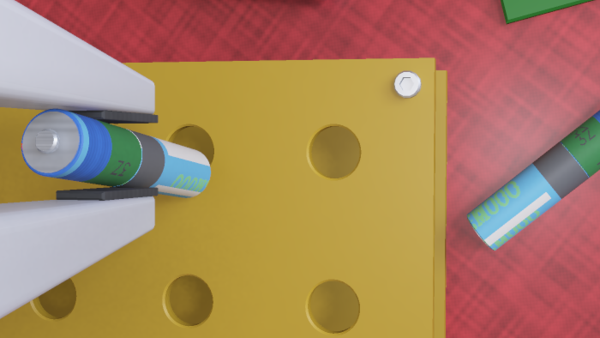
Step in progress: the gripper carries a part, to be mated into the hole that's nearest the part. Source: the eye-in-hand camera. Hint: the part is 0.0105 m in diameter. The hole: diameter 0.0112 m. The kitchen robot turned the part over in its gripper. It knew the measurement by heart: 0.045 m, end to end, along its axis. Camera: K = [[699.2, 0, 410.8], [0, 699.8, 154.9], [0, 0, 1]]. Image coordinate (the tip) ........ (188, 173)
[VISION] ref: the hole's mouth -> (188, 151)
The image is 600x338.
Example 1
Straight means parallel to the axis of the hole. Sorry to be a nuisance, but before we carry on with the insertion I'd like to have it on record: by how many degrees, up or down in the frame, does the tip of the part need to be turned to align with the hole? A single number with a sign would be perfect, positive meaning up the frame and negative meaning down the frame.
+8°
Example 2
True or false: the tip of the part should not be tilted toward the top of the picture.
False
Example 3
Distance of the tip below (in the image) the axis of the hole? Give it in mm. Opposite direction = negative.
4.8
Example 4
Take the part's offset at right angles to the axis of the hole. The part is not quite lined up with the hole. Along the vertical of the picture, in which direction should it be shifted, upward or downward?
Upward
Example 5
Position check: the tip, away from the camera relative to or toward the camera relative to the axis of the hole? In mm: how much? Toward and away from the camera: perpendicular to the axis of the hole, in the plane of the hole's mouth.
2.0 mm toward
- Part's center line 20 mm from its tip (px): (137, 161)
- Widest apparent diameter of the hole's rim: 51 px
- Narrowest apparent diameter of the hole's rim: 47 px
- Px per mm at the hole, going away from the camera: 4.3
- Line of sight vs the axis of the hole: 27 deg
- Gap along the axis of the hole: 4.1 mm
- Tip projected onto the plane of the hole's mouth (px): (197, 173)
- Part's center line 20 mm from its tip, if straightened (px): (136, 176)
